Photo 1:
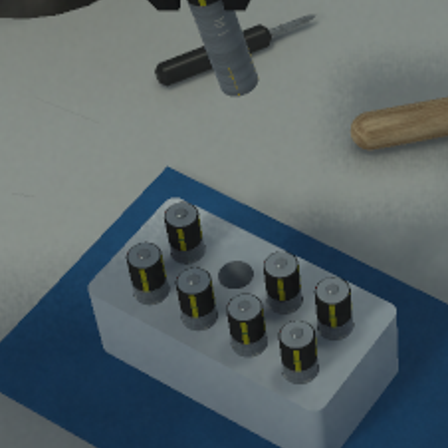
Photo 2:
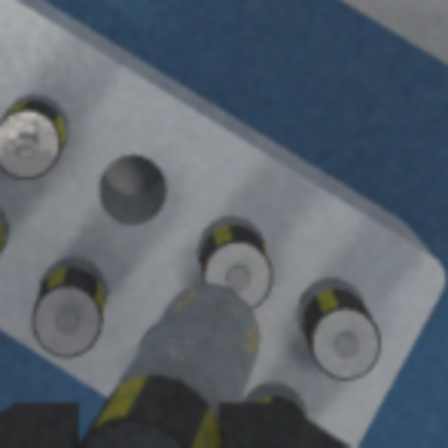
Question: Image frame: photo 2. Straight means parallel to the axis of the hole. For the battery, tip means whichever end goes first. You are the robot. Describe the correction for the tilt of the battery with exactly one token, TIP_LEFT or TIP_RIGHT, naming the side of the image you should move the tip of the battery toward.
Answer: TIP_LEFT
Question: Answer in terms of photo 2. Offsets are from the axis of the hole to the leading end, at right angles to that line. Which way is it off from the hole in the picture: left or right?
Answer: Right
